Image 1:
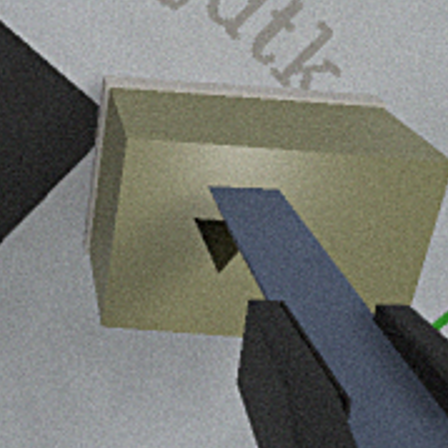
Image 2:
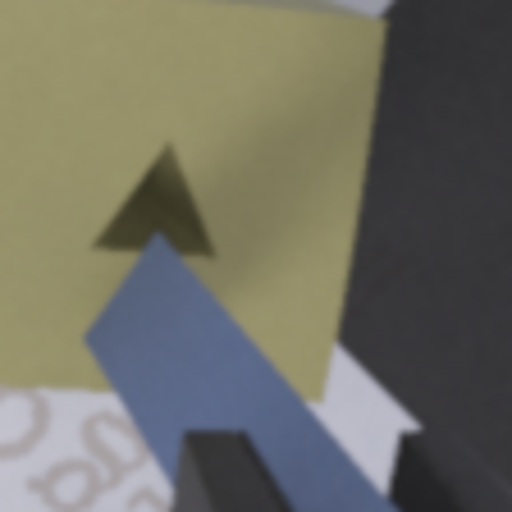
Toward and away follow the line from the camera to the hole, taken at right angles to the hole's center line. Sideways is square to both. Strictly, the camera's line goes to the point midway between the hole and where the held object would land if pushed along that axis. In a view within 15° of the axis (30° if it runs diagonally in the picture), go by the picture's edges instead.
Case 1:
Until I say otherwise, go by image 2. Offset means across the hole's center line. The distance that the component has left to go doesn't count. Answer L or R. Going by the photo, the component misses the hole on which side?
L
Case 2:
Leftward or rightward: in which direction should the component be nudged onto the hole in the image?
Rightward
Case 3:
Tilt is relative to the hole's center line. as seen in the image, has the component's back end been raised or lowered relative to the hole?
it's been lowered.
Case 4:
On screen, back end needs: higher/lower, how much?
Higher, 2°
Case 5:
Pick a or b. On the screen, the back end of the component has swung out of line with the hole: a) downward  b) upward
a
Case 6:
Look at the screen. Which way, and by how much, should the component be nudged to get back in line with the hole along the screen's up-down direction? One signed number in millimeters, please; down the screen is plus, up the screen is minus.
-11 mm
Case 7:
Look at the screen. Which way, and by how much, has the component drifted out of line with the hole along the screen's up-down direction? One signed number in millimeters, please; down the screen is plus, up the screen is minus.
+11 mm
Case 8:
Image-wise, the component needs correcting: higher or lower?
Higher
